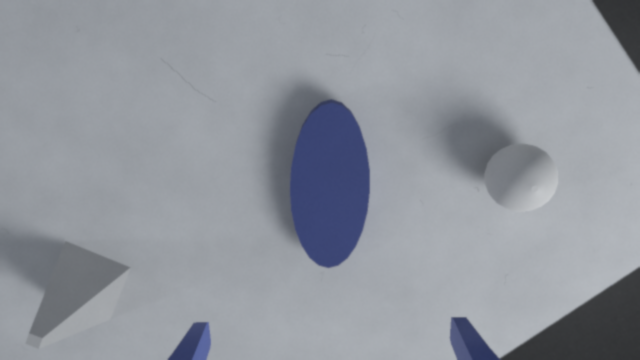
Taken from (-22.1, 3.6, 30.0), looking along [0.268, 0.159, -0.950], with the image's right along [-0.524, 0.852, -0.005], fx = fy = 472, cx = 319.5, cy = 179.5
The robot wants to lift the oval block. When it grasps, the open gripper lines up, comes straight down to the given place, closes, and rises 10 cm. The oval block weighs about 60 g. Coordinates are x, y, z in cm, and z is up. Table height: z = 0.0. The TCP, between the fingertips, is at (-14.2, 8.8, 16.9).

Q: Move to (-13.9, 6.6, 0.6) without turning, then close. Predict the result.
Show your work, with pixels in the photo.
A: Open fingertips: (235, 165) and (355, 162)
Their height above the table: 0.6 cm
Way in: a finger hits the oval block at (356, 160).
Answer: A finger hits the oval block on the way in.

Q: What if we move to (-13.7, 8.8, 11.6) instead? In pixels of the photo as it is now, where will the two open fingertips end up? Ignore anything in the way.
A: (232, 264) and (411, 261)

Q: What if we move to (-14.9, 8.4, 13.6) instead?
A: (229, 260) and (431, 256)

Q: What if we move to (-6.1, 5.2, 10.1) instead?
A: (102, 331) and (258, 328)
